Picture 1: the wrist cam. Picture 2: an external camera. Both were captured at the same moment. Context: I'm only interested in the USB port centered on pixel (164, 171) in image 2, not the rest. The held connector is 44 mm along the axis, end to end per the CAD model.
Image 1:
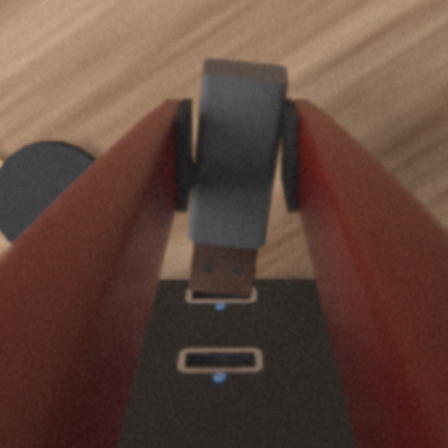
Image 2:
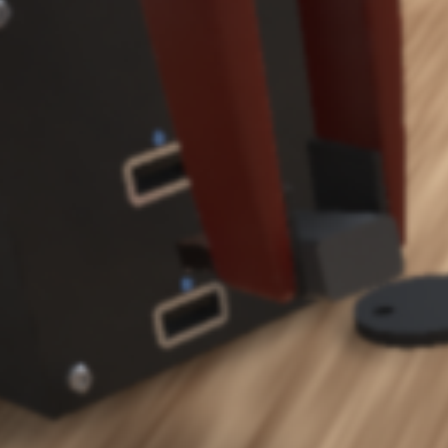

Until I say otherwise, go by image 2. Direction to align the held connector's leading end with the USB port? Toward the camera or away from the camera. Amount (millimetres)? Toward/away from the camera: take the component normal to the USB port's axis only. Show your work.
Image 2: tip at (209, 245), USB port at (164, 171)
Image 1: tip at (220, 286), USB port at (220, 360)
Let g be the gap along the axis, d the offset away from image 2's camera, and s the offset downward in image 2
s ≈ 9.4 mm
In image 2 it looks 9.4 mm out along the axis: 0.61 g + 0.79 d - 0.02 s = 9.4
In image 1 it looks 0.1 mm across the axis (right is positive): -0.86 d + 0.51 s = 0.1
Solving: g = 8.6 mm, d = 5.5 mm
=> Toward, 5.5 mm
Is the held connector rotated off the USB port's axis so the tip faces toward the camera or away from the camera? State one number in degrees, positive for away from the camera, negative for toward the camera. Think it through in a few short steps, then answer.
If it were straight, the held connector would be seen about 39° from end-on
It's seen about 30° from end-on
Its rear end leans 39 - 30 = 9° toward the camera, so its tip points away from the camera
=> 9
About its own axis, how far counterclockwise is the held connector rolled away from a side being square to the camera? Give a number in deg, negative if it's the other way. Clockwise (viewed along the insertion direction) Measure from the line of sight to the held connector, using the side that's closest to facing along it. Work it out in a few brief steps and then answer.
Across its tip, its midline runs from (206, 231) to (213, 258)
Square to the camera, that would run from (210, 230) to (208, 259)
So it's rolled about 21° counterclockwise
=> 21
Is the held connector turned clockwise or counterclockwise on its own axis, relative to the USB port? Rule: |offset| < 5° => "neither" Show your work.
Across its tip, its midline runs from (206, 231) to (213, 258)
Matched to the USB port, that would run from (205, 231) to (213, 258)
So it's rolled about 1° clockwise
=> neither
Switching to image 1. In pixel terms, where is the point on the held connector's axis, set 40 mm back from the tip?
(243, 90)
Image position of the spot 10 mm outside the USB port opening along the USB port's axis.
(220, 309)
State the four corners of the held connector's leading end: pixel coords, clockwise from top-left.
(189, 276), (251, 282), (252, 297), (188, 291)
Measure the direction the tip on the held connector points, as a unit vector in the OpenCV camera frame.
[-0.10, 0.91, 0.41]
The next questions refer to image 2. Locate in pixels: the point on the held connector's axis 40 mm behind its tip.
(348, 257)
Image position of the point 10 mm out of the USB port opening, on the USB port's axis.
(202, 180)
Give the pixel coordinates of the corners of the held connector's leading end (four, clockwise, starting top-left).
(174, 242), (237, 220), (244, 247), (181, 269)
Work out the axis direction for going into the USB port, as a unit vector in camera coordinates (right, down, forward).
[-0.71, -0.31, 0.64]
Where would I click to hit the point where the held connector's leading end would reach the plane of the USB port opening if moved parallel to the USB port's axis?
(176, 235)
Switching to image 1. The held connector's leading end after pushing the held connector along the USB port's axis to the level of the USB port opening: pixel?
(220, 328)
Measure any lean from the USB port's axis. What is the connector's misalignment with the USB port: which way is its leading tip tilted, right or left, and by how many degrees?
Left, 6 degrees
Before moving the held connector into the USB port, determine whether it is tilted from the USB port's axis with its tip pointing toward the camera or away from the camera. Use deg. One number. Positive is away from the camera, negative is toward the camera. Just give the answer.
10
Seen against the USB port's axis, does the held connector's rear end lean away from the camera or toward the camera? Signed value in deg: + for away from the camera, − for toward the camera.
-10
